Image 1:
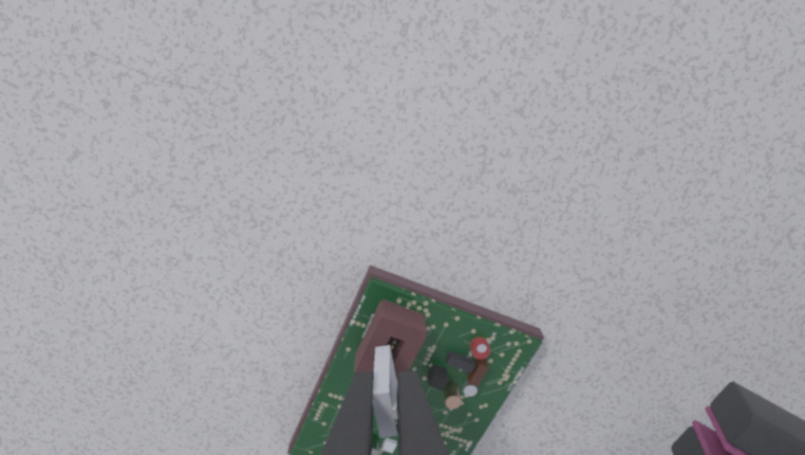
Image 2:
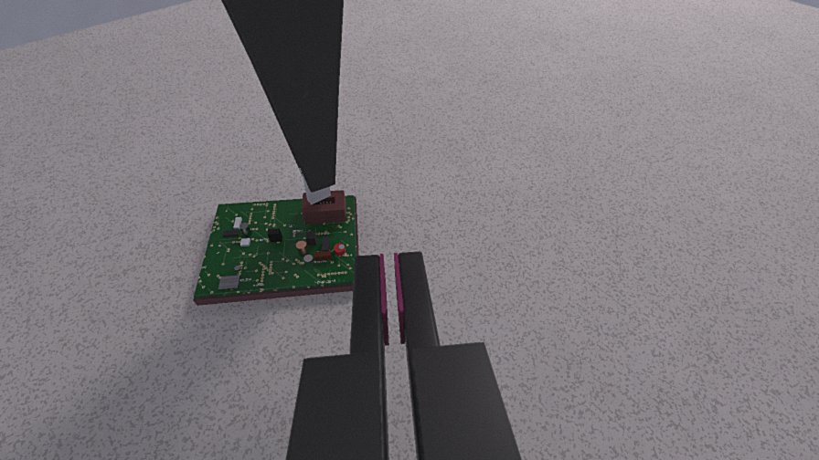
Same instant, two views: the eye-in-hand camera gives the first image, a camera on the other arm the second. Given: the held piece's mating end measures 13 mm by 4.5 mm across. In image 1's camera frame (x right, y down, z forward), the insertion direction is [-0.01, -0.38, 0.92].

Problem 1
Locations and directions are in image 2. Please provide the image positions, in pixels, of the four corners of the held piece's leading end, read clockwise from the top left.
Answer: (307, 200), (327, 191), (330, 196), (311, 205)

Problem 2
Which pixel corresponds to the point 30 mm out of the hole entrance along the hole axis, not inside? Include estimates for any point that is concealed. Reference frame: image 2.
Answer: (314, 162)

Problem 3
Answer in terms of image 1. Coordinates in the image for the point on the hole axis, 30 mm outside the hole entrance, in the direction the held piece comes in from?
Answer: (390, 423)

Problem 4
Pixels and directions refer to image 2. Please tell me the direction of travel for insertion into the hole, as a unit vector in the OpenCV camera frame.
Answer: [-0.03, 0.62, 0.78]

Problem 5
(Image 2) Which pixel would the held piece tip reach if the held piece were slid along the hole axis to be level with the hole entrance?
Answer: (319, 200)

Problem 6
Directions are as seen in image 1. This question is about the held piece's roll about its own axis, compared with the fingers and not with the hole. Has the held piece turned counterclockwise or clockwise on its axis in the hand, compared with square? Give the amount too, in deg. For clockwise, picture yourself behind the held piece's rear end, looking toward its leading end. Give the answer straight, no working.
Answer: Counterclockwise, 10°

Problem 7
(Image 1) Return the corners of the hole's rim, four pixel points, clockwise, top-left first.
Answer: (390, 336), (405, 341), (388, 373), (374, 368)

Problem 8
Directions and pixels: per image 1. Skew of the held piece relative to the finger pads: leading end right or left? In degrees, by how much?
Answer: 0°

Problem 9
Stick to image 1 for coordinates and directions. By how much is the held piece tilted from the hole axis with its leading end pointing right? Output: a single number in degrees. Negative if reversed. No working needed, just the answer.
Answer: 1

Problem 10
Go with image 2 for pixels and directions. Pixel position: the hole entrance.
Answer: (323, 200)

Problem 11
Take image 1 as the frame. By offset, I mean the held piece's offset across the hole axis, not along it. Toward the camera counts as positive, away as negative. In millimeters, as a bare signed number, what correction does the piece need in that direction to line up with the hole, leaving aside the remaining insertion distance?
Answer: 1.7

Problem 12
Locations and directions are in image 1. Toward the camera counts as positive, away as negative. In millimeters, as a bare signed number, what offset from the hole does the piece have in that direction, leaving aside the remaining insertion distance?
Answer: -1.7

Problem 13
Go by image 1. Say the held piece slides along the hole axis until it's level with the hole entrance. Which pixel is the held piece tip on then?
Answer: (386, 359)

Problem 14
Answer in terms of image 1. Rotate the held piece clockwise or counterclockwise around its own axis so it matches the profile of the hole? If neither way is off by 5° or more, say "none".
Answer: Clockwise

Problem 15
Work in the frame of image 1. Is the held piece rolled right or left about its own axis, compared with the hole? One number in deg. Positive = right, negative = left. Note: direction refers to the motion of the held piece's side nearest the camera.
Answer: -32

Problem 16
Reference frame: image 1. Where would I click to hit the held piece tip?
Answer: (386, 363)

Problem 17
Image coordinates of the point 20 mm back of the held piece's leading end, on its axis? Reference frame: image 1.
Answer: (384, 404)

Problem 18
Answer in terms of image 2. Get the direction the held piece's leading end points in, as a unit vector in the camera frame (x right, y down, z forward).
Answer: [-0.07, 0.65, 0.76]

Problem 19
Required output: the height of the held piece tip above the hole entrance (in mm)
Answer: 2.1 mm

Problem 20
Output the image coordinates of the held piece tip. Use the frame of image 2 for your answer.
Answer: (319, 198)

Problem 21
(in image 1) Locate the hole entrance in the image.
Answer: (389, 354)

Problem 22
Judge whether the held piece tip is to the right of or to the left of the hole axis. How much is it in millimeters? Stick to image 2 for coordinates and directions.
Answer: Left, 1.9 mm

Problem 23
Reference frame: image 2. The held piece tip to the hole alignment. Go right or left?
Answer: Right
